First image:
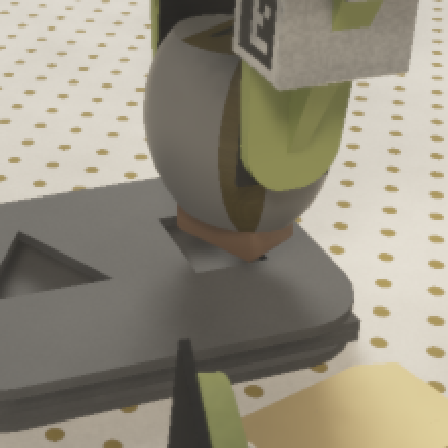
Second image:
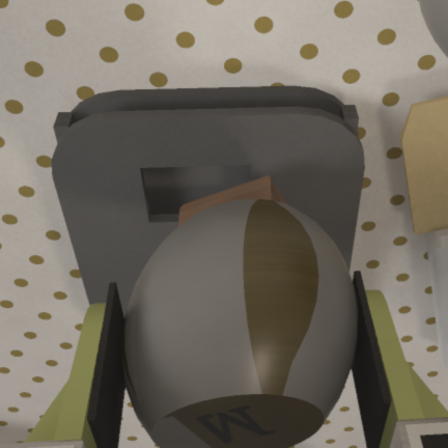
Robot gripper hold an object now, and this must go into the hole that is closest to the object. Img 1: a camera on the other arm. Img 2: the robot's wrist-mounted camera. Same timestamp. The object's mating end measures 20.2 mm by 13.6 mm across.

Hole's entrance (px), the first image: (211, 238)
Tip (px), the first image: (234, 233)
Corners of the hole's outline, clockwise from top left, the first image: (157, 218), (223, 207), (268, 259), (196, 272)
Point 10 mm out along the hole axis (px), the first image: (212, 199)
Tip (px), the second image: (239, 209)
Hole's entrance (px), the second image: (198, 194)
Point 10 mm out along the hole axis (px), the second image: (196, 229)
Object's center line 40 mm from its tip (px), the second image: (236, 398)
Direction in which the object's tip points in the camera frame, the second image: [-0.02, -0.65, 0.76]
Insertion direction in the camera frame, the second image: [-0.05, -0.63, 0.78]
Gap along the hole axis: 6.2 mm
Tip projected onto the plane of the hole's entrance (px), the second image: (238, 189)
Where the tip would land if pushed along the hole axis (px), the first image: (233, 258)

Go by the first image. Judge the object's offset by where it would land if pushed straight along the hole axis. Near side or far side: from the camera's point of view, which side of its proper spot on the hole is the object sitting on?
Near side

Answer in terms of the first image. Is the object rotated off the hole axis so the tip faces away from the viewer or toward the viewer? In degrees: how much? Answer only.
Toward, 1°

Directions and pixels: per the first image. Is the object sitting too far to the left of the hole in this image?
No

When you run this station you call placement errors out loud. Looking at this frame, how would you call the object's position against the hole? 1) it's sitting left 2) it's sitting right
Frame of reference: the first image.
2

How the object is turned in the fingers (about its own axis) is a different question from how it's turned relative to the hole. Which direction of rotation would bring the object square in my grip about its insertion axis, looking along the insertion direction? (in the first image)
Clockwise

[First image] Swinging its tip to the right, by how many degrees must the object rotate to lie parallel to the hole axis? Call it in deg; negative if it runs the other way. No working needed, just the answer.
-2

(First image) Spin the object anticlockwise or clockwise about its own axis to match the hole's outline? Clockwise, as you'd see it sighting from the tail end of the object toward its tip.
Clockwise

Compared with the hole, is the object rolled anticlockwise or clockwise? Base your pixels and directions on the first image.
Anticlockwise
